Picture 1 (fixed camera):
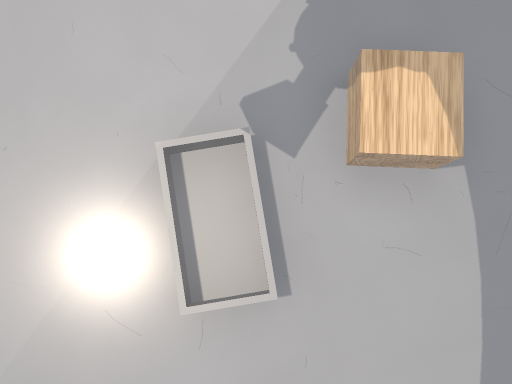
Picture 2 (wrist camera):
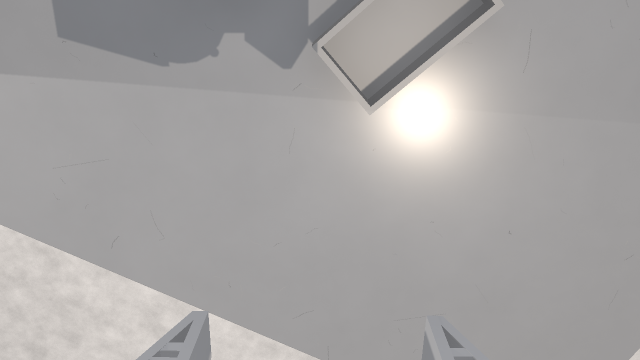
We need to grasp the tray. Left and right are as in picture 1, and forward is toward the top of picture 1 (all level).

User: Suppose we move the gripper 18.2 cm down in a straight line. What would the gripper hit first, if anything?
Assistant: Nothing
